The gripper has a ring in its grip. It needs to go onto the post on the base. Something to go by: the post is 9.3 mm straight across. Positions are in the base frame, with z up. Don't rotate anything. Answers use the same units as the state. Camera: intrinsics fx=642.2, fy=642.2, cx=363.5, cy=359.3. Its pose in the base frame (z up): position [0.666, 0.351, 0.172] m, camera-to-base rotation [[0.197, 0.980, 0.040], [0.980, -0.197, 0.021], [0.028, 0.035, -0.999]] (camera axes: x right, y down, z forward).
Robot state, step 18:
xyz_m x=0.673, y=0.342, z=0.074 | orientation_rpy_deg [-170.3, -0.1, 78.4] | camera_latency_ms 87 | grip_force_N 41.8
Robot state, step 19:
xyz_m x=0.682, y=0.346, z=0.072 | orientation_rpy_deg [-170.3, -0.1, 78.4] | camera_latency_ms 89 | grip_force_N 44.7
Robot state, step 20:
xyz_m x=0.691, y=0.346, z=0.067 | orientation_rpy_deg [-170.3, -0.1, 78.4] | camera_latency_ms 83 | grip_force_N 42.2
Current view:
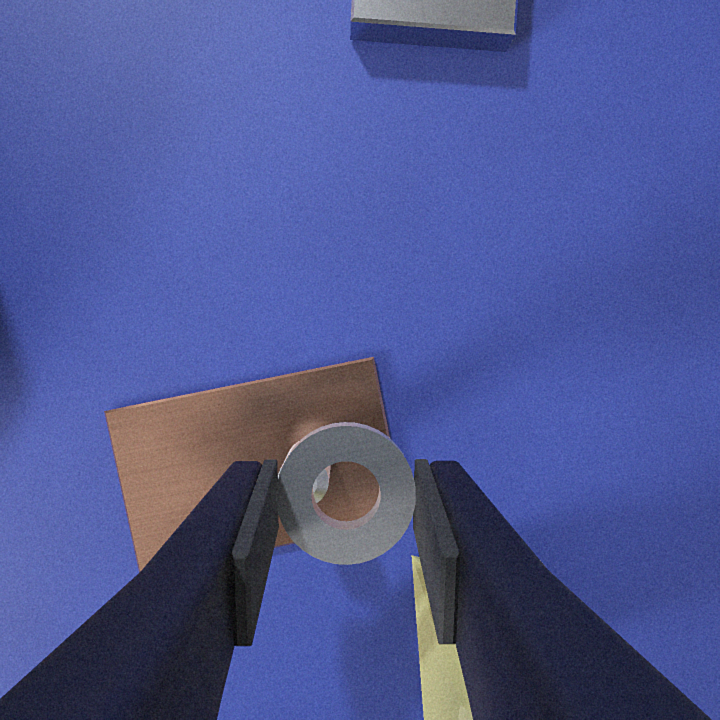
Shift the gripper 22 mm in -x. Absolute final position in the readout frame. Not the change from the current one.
x=0.669, y=0.346, z=0.067
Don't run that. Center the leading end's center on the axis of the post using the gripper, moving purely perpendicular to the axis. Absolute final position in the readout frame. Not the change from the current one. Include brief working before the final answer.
Now at x=0.691, y=0.346, z=0.067
Move by x=-0.001, y=-0.008, z=0.000
x: 0.691 - 0.001 = 0.690
y: 0.346 - 0.008 = 0.338
z: 0.067 + 0.000 = 0.067
=> x=0.690, y=0.338, z=0.067
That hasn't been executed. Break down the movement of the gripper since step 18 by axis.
x=0.018, y=0.004, z=-0.007
